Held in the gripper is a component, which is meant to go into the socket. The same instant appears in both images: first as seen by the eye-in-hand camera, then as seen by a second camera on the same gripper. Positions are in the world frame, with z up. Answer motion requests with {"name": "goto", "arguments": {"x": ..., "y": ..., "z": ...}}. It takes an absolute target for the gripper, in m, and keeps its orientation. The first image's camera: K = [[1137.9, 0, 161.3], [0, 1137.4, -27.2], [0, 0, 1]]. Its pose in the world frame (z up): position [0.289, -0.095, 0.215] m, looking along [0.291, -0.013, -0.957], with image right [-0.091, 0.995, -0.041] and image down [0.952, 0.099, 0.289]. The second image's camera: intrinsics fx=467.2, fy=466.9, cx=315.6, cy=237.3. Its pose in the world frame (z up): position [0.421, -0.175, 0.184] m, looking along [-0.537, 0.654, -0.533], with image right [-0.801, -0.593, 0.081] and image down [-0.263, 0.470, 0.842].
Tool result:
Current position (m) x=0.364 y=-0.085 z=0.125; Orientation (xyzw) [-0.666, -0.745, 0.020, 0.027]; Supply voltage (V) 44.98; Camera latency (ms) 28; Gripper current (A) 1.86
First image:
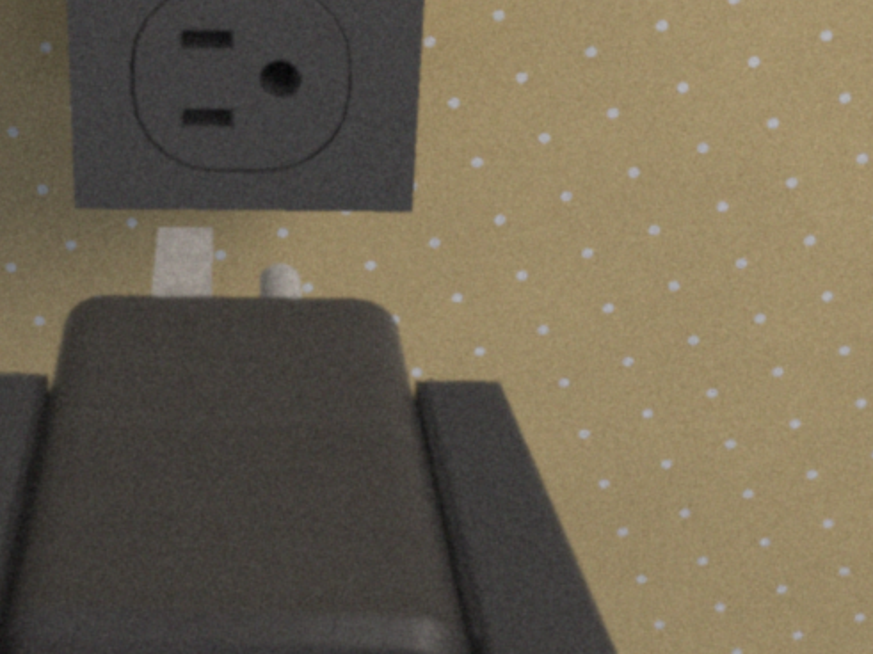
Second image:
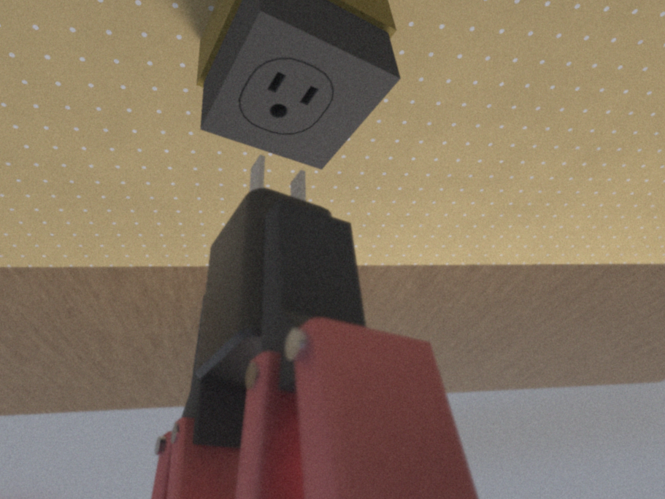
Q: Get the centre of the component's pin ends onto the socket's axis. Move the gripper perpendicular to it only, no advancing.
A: {"name": "goto", "arguments": {"x": 0.355, "y": -0.084, "z": 0.125}}
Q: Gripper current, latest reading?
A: 1.86 A
